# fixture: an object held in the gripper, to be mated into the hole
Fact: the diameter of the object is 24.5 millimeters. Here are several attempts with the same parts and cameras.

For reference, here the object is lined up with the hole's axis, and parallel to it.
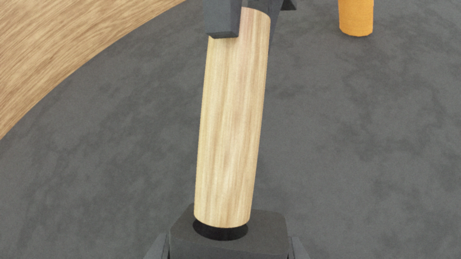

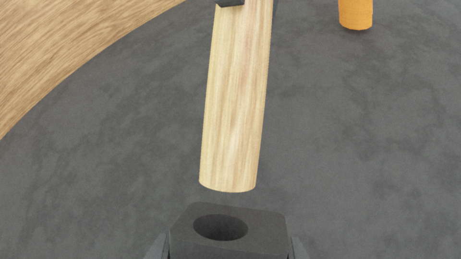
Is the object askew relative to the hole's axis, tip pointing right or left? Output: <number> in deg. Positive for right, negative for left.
0

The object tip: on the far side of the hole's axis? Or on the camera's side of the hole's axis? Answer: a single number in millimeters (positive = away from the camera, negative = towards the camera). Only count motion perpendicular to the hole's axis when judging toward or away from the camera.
+3.2

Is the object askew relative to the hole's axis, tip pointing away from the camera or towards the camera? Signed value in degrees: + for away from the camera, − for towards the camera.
0
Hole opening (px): (220, 226)
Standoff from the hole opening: 20.5 mm

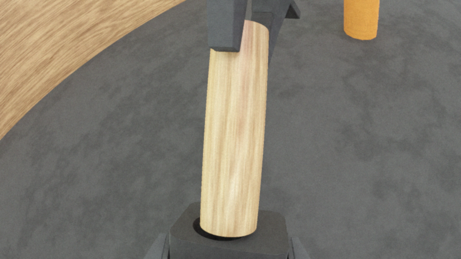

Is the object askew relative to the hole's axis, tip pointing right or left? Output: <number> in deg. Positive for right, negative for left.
+2

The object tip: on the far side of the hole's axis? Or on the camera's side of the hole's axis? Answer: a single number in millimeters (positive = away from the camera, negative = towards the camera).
-2.5

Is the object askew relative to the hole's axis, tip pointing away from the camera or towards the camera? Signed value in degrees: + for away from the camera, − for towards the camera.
-6
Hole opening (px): (220, 226)
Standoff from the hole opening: 2.5 mm

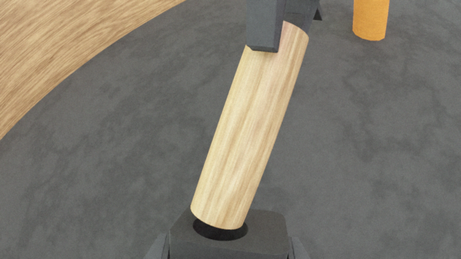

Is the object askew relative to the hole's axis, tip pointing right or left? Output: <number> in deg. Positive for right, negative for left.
-14

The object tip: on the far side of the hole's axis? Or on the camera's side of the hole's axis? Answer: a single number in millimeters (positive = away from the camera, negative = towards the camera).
+1.1

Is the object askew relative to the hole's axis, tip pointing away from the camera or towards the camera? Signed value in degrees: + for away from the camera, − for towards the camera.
-1
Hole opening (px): (220, 226)
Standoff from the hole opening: 5.5 mm

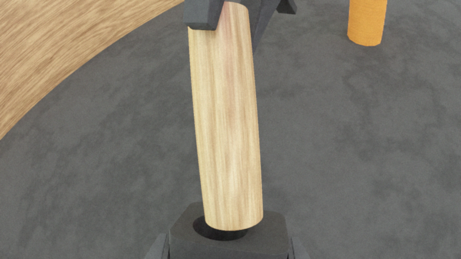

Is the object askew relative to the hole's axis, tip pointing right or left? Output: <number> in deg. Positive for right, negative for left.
+10

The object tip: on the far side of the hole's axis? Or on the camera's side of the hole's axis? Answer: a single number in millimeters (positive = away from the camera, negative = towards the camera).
-3.5

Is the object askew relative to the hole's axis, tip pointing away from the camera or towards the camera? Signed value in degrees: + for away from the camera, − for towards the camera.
0
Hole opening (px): (220, 226)
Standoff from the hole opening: 7.4 mm

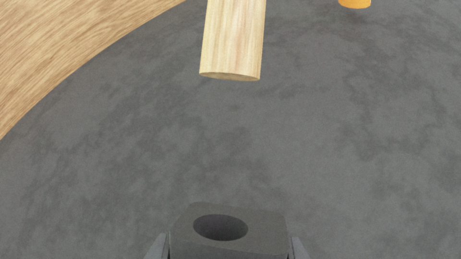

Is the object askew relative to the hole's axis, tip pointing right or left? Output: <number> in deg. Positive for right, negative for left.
0

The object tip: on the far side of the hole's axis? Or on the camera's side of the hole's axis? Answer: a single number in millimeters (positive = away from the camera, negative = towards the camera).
+0.7

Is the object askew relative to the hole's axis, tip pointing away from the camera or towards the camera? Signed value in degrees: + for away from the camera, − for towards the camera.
0
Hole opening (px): (220, 226)
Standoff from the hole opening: 65.2 mm

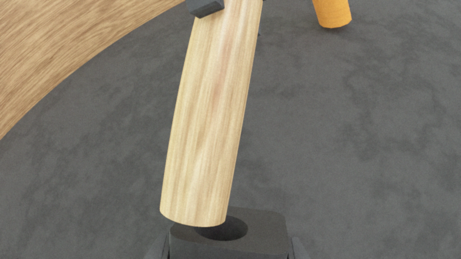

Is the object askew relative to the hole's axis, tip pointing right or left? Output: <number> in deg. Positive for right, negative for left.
-5

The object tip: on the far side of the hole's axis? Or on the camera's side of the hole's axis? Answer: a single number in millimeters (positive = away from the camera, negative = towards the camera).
-15.5

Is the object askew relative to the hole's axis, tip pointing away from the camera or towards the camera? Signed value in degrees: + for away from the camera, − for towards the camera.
-7
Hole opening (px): (220, 226)
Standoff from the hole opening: 13.3 mm

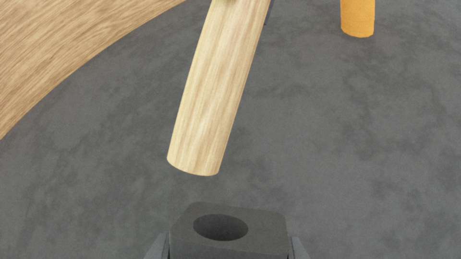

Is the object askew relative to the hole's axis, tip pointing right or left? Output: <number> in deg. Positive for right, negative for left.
-11

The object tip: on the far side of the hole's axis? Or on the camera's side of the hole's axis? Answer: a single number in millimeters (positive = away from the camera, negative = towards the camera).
+10.7

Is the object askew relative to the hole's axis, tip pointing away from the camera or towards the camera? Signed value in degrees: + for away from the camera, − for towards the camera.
+5
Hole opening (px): (220, 226)
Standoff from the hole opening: 25.6 mm
